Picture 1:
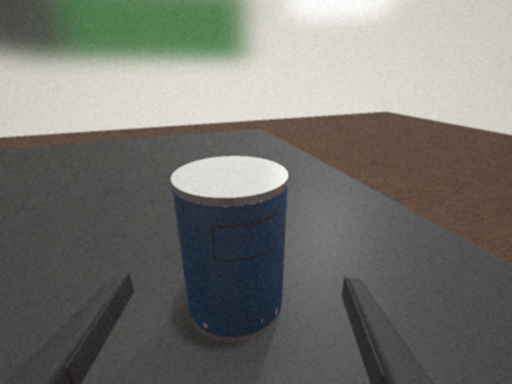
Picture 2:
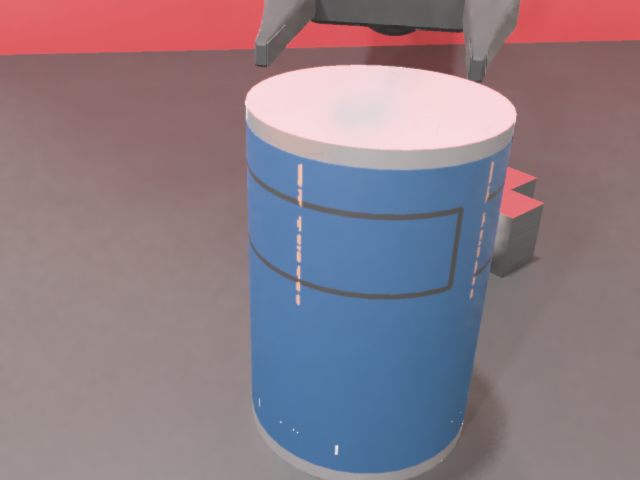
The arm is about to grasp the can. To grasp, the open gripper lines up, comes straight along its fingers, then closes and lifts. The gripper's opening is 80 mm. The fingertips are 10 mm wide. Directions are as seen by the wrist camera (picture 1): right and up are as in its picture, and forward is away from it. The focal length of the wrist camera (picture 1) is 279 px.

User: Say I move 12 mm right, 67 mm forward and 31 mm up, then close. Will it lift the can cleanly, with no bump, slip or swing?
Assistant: No

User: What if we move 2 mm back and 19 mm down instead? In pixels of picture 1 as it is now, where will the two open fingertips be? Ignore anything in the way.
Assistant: (129, 333) and (344, 338)

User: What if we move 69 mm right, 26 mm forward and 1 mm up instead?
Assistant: (302, 263) and (474, 265)
